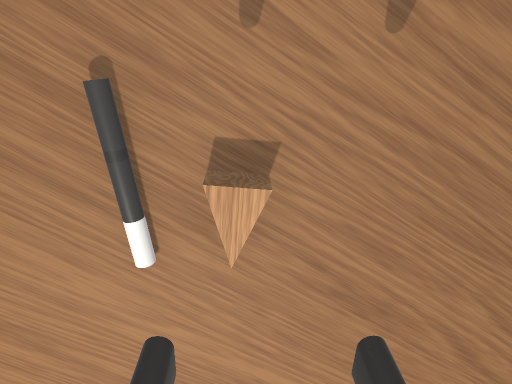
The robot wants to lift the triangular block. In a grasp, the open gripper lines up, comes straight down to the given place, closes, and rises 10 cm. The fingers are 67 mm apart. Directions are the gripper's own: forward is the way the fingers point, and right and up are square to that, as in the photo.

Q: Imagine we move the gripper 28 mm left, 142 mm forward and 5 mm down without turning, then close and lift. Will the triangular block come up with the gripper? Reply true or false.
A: true

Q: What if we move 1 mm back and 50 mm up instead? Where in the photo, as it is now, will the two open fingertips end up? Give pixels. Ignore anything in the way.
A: [164, 245] and [378, 248]

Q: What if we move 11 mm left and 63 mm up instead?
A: [125, 206] and [348, 209]
